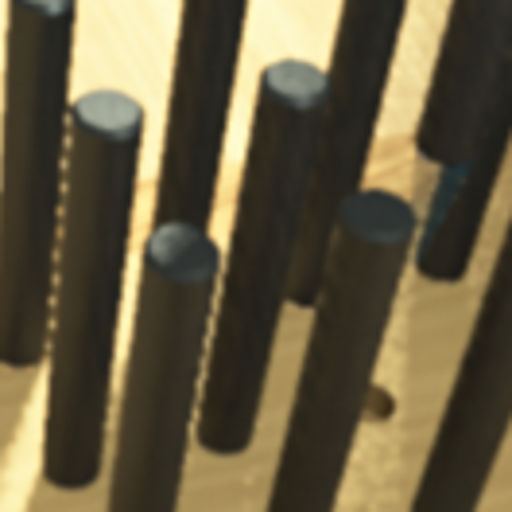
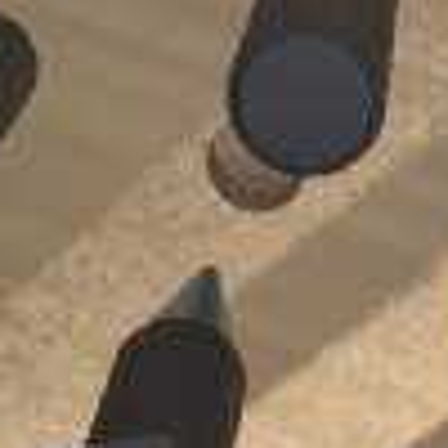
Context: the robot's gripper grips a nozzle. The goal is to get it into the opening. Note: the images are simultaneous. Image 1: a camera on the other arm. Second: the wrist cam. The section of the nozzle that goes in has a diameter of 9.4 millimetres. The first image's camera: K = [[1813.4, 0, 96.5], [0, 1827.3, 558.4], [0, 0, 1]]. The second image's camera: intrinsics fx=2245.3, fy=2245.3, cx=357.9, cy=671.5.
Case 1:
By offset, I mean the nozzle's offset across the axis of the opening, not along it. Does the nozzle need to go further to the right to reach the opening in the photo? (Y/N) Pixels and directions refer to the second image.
Y
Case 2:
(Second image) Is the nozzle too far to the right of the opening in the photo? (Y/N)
N
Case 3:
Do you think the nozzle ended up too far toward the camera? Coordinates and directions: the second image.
No
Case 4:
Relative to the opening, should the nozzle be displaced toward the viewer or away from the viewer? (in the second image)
Toward the viewer
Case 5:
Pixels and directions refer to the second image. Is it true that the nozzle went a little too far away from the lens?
Yes
